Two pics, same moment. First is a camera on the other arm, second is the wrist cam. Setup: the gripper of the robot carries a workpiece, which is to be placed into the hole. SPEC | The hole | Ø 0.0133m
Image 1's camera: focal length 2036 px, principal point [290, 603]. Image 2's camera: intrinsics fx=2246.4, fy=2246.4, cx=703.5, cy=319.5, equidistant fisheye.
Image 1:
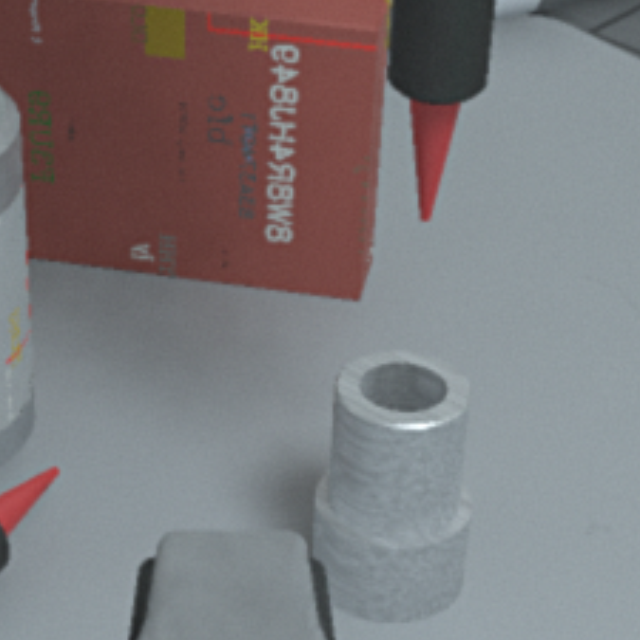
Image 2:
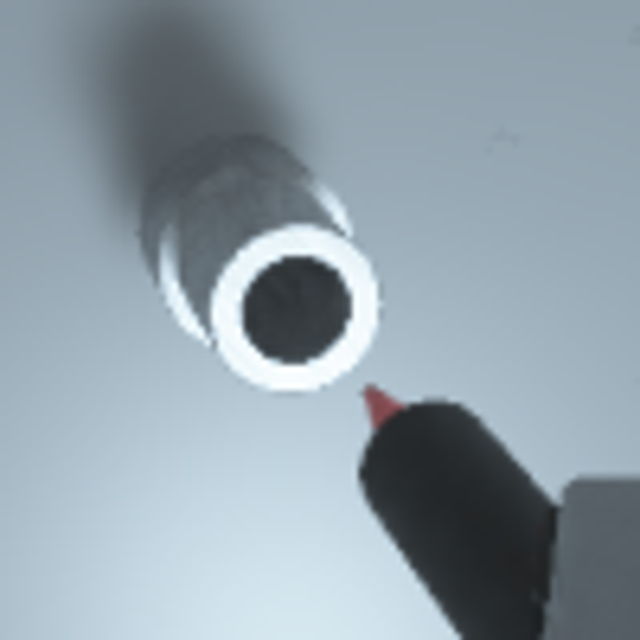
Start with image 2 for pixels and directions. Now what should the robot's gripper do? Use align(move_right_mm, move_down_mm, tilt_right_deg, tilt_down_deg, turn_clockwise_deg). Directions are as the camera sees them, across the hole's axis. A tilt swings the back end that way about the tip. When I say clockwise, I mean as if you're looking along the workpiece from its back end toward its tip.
align(-1.0, 0.0, 0, 0, 0)
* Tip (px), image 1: [425, 218]
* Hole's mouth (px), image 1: [403, 387]
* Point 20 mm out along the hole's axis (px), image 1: [413, 270]
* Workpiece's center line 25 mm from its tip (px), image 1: [439, 51]
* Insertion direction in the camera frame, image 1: [-0.04, 0.77, 0.64]
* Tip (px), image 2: [369, 392]
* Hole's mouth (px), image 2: [296, 310]
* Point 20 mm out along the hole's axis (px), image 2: [339, 367]
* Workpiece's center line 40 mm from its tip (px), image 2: [489, 545]
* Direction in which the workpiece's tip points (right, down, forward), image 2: [-0.39, -0.31, 0.87]
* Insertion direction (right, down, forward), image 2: [-0.39, -0.31, 0.87]
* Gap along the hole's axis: 28 mm
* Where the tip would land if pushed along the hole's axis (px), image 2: [305, 309]
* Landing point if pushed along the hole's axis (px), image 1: [410, 386]
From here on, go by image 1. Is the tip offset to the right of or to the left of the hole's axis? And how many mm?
Right, 1 mm
